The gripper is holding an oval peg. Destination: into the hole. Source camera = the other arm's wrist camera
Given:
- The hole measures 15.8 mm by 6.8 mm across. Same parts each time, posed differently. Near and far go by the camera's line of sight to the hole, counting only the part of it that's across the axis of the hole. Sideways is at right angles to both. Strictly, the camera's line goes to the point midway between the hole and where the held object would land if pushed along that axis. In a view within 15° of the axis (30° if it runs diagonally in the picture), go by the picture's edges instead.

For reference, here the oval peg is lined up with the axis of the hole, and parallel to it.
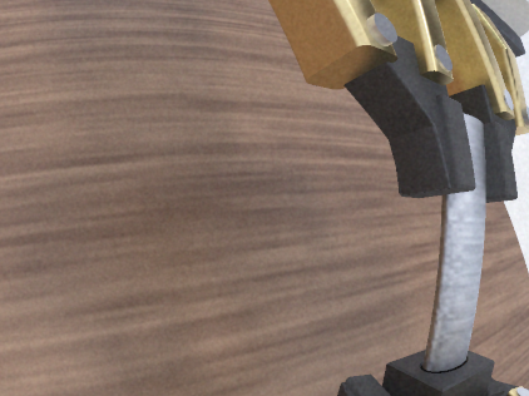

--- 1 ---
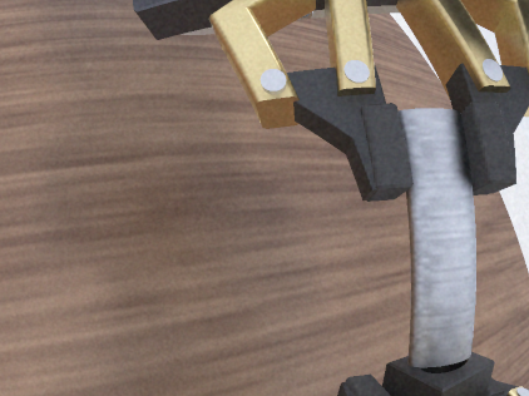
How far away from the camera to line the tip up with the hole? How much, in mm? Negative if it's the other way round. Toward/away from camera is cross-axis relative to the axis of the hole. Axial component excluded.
+2.0

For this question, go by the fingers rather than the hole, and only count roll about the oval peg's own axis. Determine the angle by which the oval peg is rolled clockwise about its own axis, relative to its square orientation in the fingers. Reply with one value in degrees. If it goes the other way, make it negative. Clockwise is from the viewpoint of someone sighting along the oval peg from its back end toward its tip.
-9

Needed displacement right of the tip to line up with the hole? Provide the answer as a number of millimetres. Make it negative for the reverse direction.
+1.2

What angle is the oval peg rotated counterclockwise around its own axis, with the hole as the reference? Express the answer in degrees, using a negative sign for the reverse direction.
-27
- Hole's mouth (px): (445, 361)

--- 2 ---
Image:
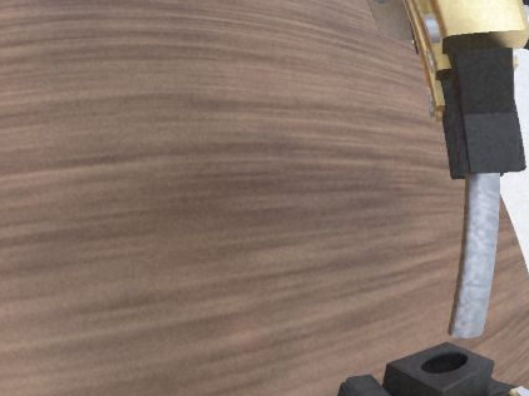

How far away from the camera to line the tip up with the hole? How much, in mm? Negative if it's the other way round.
-4.8

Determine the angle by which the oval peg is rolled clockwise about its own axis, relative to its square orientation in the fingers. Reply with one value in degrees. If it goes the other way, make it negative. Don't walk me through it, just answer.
+29

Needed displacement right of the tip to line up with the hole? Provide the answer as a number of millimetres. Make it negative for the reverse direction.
-3.1

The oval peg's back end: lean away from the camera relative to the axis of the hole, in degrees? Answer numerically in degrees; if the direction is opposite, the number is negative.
+5

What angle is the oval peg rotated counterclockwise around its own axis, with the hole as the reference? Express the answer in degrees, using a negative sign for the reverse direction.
+6
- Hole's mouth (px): (445, 361)
